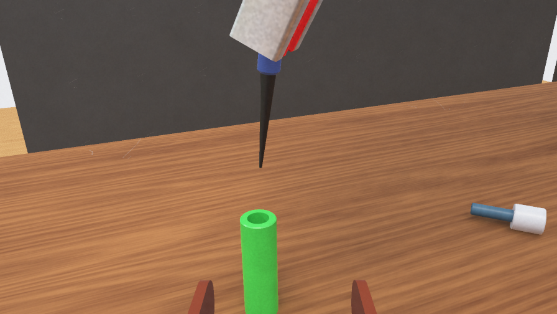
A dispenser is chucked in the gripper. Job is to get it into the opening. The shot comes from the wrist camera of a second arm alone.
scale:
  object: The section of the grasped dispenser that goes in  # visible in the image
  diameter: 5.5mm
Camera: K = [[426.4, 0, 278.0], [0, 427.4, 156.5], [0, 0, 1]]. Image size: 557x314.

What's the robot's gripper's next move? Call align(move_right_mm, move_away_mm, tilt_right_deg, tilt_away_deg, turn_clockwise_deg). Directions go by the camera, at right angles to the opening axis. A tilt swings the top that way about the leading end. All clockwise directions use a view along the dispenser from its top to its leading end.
align(-1.7, 0.7, -6, 4, 0)
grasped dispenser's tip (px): (260, 167)
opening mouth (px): (258, 218)
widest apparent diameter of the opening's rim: 22 px
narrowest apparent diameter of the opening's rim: 11 px
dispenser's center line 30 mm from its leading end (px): (266, 92)
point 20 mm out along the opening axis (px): (256, 173)
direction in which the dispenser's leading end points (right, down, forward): [-0.09, 0.89, 0.44]
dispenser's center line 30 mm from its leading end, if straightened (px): (257, 90)
